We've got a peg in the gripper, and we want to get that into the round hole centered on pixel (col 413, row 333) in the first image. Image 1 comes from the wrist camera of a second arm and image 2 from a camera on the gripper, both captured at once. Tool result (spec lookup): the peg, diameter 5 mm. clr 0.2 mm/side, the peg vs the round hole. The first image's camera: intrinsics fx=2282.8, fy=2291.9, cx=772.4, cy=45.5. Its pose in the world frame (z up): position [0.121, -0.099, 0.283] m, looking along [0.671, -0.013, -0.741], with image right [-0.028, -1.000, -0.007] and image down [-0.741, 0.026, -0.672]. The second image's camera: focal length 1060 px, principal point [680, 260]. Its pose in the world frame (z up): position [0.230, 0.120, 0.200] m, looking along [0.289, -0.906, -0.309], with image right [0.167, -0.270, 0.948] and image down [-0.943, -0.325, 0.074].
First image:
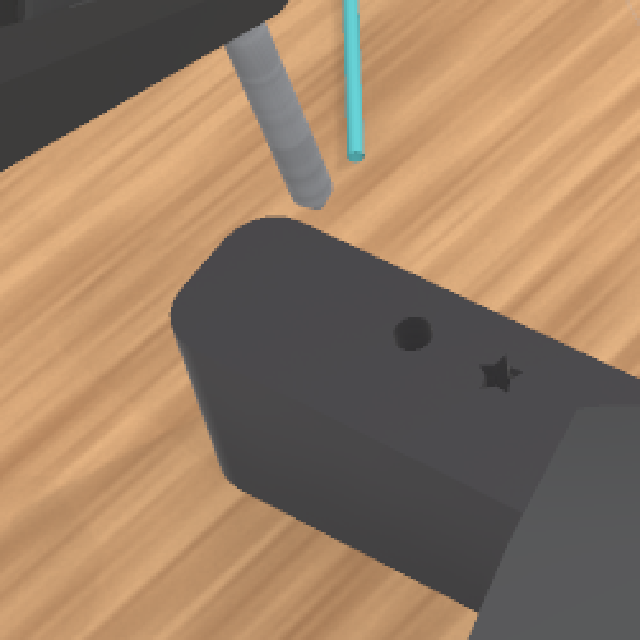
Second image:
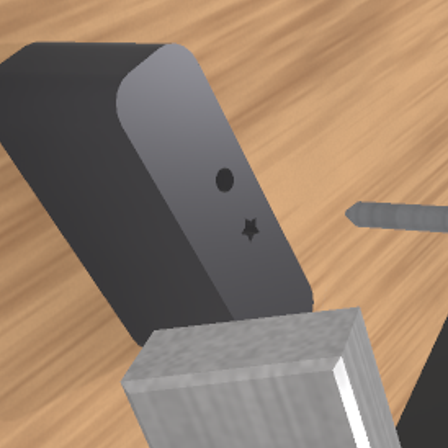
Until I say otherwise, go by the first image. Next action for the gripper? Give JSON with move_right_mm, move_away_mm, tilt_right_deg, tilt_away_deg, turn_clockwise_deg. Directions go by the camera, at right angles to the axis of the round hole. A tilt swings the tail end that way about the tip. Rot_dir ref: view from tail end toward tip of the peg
{"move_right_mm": 7.7, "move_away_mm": 5.8, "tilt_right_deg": 6, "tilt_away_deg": 0, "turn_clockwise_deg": 0}
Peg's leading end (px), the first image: [318, 205]
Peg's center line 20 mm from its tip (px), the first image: [272, 97]
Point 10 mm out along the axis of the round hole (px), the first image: [403, 288]
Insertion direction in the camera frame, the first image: [0.01, 0.67, 0.74]
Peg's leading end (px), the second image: [347, 213]
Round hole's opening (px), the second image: [224, 180]
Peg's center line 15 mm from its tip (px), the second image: [409, 217]
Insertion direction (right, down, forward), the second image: [-0.95, -0.07, 0.31]
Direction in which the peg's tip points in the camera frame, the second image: [-0.91, -0.07, 0.40]
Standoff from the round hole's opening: 37.1 mm
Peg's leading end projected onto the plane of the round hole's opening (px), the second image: [195, 202]
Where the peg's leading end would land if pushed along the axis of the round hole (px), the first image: [362, 383]
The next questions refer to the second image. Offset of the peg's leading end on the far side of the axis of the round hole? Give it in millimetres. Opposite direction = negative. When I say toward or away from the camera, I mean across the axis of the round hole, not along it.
-8.1
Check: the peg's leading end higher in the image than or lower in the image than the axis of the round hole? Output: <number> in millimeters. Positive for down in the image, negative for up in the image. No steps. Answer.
5.2
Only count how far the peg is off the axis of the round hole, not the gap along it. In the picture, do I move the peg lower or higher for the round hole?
Move it higher in the picture.
